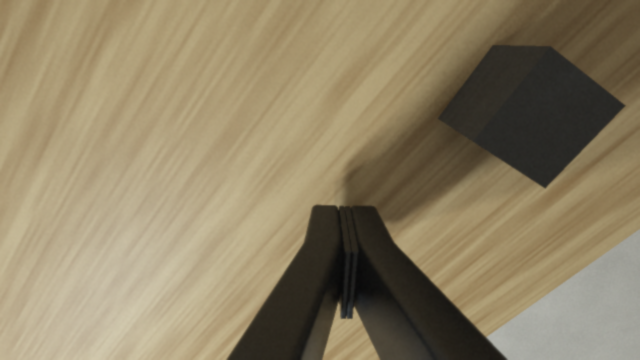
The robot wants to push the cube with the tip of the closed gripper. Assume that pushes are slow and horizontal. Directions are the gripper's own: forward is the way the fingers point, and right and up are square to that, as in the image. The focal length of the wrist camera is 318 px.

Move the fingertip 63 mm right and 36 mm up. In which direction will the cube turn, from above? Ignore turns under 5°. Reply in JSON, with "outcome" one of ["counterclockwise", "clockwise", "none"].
{"outcome": "counterclockwise"}
